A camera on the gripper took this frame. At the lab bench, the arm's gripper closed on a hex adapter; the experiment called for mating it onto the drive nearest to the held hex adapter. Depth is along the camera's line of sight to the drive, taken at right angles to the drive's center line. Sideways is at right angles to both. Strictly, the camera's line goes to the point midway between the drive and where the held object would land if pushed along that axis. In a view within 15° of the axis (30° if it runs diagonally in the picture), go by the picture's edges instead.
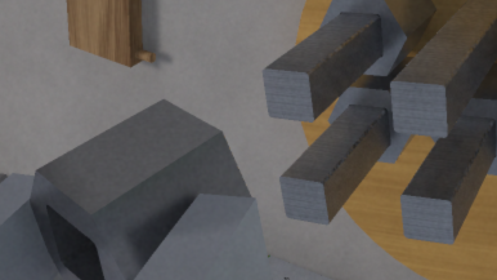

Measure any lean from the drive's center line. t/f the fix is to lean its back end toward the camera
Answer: true
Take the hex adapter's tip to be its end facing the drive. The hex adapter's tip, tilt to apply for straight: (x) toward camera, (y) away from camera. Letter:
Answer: y
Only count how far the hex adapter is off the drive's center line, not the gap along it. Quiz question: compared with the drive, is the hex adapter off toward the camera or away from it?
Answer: Toward it
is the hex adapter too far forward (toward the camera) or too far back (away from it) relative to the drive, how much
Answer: too far forward, 10.0 mm
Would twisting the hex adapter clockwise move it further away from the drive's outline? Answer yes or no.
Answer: Yes
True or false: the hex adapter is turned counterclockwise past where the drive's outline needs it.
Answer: False
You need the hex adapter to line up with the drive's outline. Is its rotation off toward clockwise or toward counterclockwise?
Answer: It's off toward clockwise.
